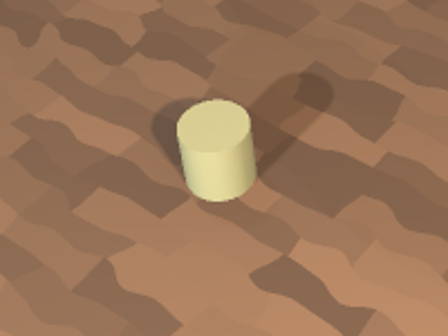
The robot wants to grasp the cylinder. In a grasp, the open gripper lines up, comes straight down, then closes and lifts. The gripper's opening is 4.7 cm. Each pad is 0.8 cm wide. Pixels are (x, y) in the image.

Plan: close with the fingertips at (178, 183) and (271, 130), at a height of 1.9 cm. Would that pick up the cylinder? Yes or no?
Yes
